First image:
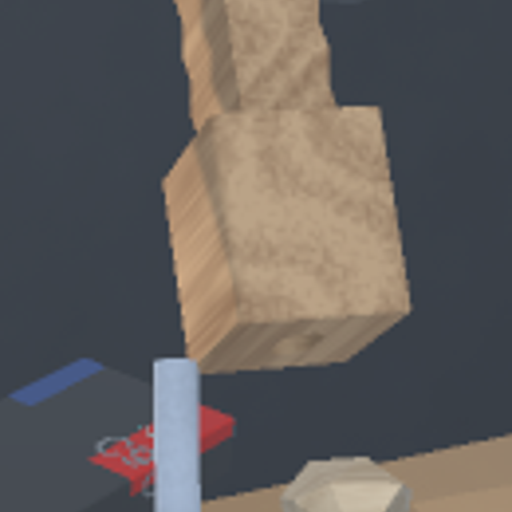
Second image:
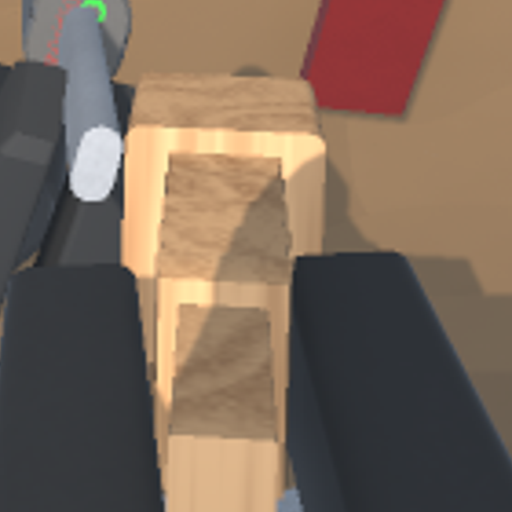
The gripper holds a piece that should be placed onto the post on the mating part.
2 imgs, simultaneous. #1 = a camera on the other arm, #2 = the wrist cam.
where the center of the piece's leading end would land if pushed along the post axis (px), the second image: x=219, y=170
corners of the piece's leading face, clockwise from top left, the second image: x=137, y=70, x=314, y=79, x=307, y=288, x=131, y=277
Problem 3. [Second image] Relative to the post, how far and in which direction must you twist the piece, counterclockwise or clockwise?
Twist it 13.8° clockwise.
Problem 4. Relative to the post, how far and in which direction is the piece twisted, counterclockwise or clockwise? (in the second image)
It's twisted 13.8° counterclockwise.
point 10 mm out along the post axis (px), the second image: x=102, y=204
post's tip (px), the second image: x=96, y=164
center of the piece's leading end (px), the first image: x=297, y=344
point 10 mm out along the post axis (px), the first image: x=173, y=251
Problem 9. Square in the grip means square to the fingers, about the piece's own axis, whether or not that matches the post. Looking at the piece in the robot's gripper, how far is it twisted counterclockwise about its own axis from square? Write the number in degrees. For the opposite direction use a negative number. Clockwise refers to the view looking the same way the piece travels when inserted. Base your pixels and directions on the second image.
-3.6
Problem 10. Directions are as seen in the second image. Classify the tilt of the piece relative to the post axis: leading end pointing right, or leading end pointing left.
right
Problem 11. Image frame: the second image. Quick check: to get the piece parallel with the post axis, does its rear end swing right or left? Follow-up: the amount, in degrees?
right, 6.2 degrees
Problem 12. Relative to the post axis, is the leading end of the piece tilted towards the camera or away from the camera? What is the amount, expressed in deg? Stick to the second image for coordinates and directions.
away, 3.5 degrees
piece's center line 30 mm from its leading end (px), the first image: x=247, y=11
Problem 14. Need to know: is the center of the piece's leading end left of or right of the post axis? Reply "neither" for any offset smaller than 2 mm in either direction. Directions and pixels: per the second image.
right
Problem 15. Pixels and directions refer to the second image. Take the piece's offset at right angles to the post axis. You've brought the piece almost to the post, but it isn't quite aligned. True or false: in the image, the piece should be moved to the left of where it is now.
True
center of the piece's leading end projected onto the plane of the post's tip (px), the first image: x=298, y=370
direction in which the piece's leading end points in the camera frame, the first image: [0.14, 0.98, -0.14]
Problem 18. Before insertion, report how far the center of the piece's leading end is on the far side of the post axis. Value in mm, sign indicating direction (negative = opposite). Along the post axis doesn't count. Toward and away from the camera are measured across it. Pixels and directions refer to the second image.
3.2
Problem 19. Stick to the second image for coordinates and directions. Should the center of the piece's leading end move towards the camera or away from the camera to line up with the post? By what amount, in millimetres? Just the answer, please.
towards, 3.2 mm
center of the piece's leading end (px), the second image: x=222, y=179
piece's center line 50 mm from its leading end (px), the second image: x=220, y=438
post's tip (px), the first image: x=175, y=367
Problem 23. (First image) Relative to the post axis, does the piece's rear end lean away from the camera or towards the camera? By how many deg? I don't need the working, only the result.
towards, 0.2 degrees
